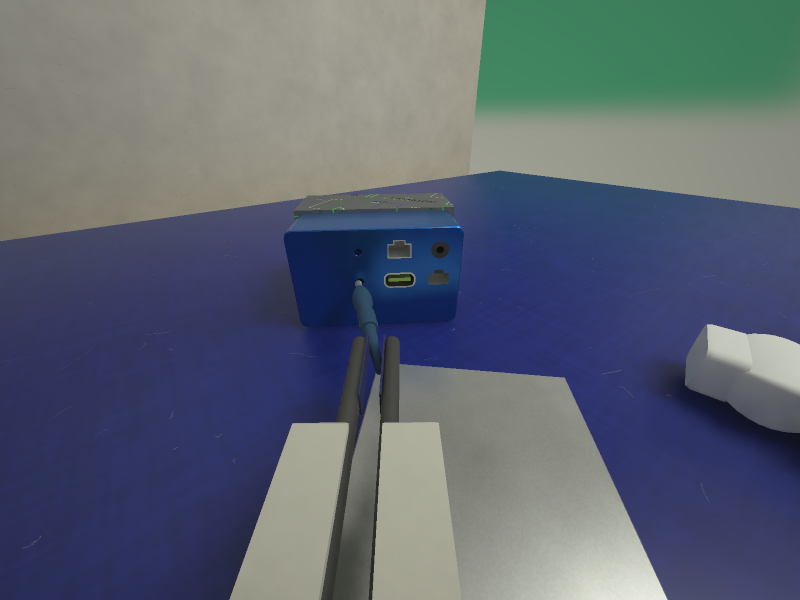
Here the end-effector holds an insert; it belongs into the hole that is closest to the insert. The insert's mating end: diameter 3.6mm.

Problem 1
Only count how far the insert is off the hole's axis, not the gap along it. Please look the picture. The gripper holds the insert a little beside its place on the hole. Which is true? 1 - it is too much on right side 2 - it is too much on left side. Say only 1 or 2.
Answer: 2
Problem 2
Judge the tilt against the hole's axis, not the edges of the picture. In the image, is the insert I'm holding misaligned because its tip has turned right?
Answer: No
